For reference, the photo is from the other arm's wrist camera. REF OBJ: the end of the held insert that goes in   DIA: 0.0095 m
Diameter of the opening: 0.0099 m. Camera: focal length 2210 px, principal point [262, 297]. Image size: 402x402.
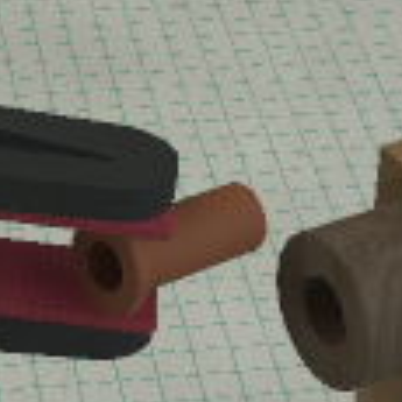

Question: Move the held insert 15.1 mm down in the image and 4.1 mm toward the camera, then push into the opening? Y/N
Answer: No. Tilt the held insert's back end 2 degrees up in the image and 12 degrees away from the camera, pivoting on its tip. Then make that move, and push it straight in.
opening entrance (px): [320, 313]
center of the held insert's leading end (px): [241, 217]
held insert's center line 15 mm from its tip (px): [156, 248]
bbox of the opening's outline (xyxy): [299, 277, 342, 349]
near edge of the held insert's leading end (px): [263, 208]
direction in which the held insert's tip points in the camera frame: [0.71, -0.28, 0.64]
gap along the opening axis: 4.6 mm
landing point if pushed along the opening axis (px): [270, 208]
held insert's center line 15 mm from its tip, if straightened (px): [142, 247]
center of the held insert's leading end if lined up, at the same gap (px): [291, 323]
